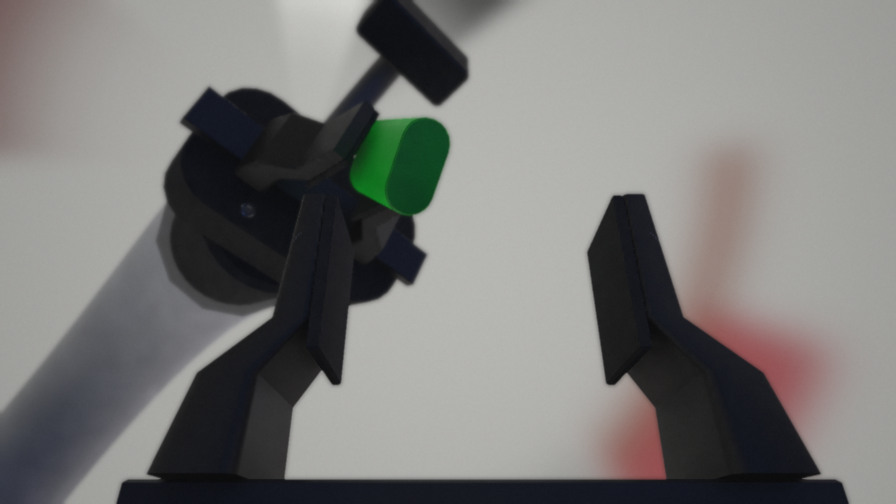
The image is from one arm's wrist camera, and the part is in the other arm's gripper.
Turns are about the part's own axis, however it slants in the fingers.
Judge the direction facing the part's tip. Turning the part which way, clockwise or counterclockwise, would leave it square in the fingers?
clockwise
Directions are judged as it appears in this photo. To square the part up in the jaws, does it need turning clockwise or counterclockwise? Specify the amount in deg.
clockwise, 19°
